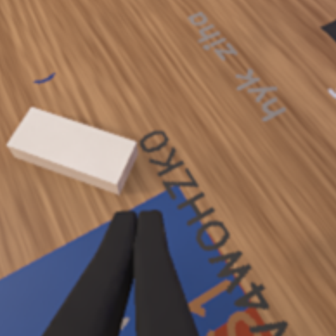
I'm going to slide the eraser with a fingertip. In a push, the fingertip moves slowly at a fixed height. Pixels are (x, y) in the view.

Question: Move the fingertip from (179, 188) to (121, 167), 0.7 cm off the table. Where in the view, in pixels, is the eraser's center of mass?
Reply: (73, 149)

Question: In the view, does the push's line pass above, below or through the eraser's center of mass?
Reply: Through it

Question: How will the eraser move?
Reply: It slides along with almost no turn.
